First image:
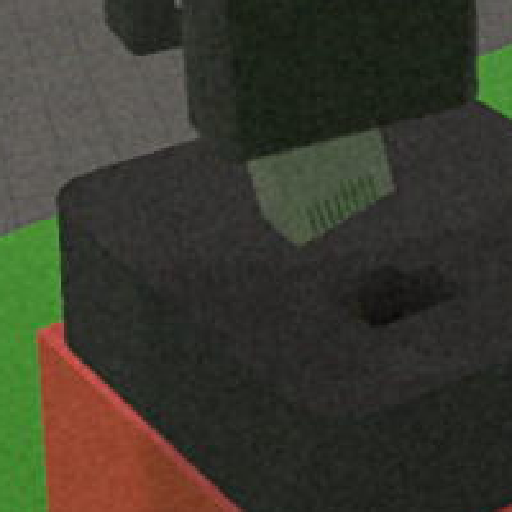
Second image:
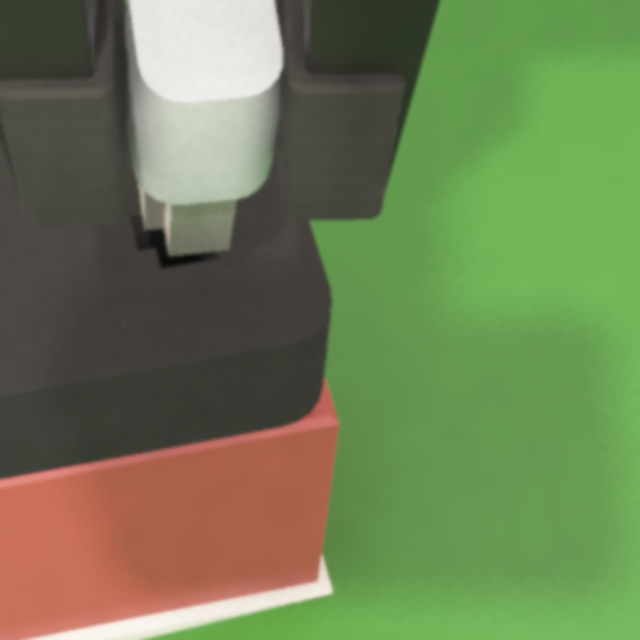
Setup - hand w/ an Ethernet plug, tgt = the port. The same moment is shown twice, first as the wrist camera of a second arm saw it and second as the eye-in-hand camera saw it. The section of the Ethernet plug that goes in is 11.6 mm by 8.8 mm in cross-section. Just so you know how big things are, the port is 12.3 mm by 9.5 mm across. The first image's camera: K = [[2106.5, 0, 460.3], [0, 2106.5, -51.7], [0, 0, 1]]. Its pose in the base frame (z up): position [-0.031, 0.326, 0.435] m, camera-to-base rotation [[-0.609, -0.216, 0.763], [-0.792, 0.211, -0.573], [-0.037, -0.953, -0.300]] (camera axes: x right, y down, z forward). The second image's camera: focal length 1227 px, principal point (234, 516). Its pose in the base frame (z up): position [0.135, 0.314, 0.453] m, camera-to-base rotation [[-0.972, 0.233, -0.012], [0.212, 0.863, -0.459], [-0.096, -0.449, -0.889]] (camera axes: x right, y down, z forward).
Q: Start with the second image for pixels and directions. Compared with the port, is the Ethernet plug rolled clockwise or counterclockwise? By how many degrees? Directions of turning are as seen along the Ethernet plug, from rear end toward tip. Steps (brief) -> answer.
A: Across its tip, its midline runs from (151, 208) to (231, 200)
Matched to the port, that would run from (152, 210) to (230, 198)
So it's rolled about 4° clockwise
Answer: Clockwise, 4°
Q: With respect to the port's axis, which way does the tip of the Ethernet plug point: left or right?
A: Left
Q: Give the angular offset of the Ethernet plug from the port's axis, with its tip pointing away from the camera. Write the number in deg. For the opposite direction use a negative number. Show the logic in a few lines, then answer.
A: If it were straight, the Ethernet plug would be seen about 42° from end-on
It's seen about 27° from end-on
Its rear end leans 42 - 27 = 15° closer to the camera, so its tip points farther from the camera
Answer: +15
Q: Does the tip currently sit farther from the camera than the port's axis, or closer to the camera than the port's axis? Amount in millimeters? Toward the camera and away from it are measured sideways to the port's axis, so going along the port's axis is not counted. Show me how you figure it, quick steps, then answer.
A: The second image: tip at (191, 204), port at (180, 225)
The first image: tip at (329, 205), port at (402, 295)
Let g be the gap along the axis, d the offset away from the second image's camera, and s the offset to the right in the second image
s ≈ 1.4 mm
In the second image it looks 2.2 mm out along the axis: 0.66 g + 0.75 d - 0.01 s = 2.2
In the first image it looks -7.3 mm across the axis (right is positive): 0.88 d + 0.47 s = -7.3
Solving: g = 13.6 mm, d = -9.0 mm
Answer: Closer, 9.0 mm
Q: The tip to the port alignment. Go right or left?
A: Left
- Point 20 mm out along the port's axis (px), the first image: (404, 123)
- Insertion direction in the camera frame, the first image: [-0.02, 0.93, 0.37]
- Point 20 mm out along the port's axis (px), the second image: (172, 100)
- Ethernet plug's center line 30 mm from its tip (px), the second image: (204, 43)
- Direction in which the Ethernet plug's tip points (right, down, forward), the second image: [-0.07, 0.21, 0.97]
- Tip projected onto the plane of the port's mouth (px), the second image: (195, 283)
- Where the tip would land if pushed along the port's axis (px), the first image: (329, 323)
